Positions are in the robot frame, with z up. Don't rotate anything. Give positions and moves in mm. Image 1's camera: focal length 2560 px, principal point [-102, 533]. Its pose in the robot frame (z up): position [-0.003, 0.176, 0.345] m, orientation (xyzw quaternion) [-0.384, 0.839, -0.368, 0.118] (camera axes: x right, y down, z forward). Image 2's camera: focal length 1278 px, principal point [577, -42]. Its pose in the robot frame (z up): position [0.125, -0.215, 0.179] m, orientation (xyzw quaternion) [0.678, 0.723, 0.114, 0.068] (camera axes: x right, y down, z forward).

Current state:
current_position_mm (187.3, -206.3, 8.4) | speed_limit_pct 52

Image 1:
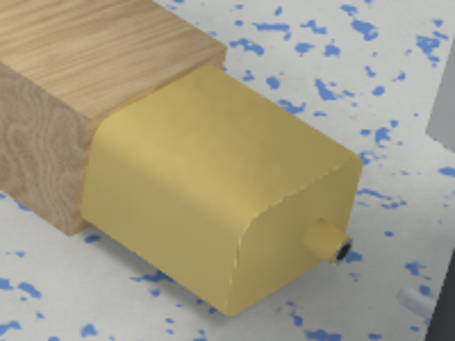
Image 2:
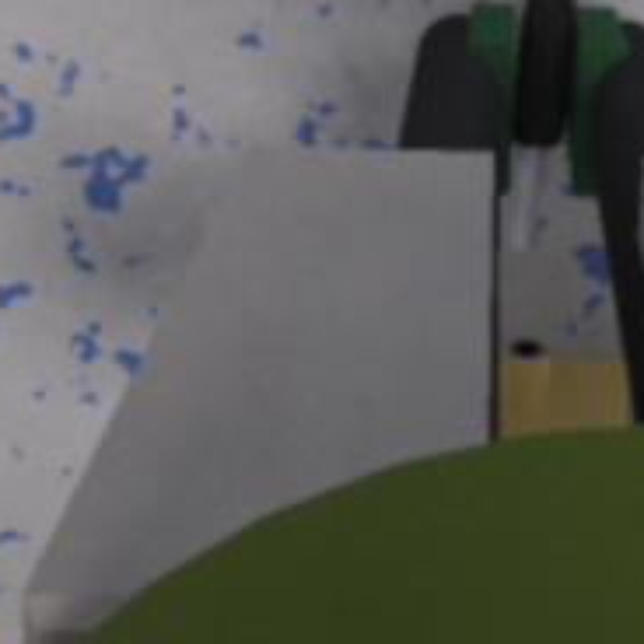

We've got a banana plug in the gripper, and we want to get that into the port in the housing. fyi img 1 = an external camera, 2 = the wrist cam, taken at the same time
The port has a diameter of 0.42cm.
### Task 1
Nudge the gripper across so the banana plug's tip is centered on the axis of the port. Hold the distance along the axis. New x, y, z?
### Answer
(187.3, -205.2, 10.4)
